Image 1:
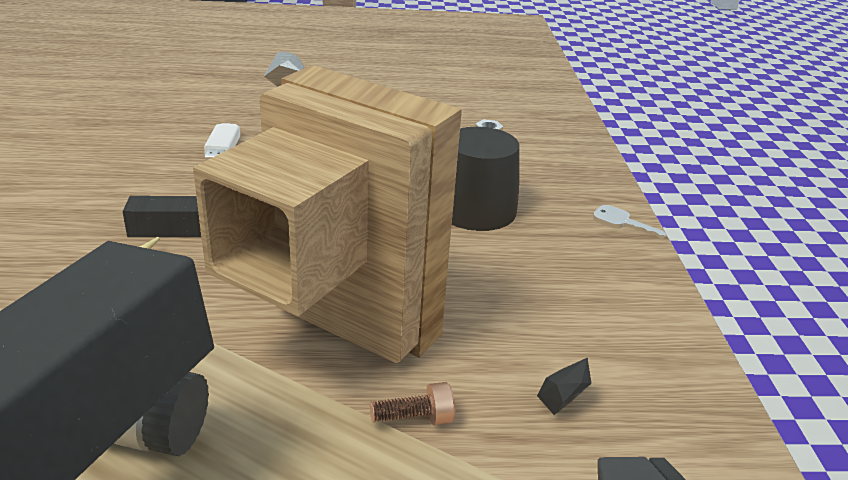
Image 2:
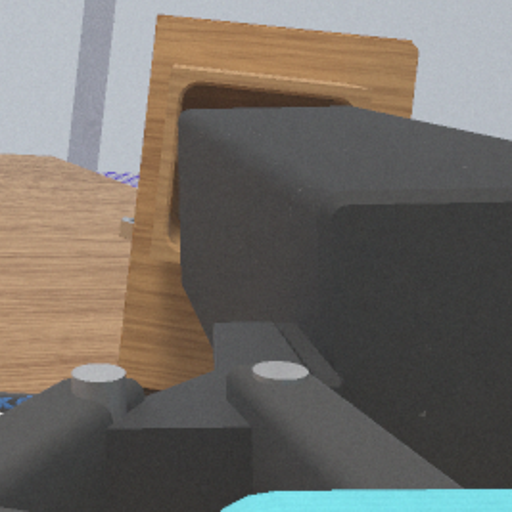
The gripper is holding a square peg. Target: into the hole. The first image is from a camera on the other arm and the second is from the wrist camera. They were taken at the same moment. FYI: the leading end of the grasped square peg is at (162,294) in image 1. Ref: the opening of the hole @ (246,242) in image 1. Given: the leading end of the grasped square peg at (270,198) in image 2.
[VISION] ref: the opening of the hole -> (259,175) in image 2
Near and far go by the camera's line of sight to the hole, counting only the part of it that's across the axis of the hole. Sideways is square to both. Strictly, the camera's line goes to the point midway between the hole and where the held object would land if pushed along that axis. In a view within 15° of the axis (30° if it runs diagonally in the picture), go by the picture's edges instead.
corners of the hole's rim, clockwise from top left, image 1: (200,178), (286,212), (290,305), (211,268)
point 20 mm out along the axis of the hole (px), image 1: (211,264)
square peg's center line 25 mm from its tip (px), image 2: (297,218)
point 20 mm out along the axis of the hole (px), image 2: (263,186)
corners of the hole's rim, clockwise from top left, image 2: (183,82), (355,102), (336,271), (165,247)
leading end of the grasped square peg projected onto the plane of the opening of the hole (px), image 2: (259,173)
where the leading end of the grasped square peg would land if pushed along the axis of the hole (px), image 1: (246,241)
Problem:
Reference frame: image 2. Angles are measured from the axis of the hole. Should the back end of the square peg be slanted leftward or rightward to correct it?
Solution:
It should be slanted leftward.
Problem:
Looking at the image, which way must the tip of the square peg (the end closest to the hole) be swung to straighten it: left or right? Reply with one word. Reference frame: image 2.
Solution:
right
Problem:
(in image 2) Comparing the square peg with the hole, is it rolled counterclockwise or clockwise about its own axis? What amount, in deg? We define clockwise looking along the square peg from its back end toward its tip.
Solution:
counterclockwise, 7 deg
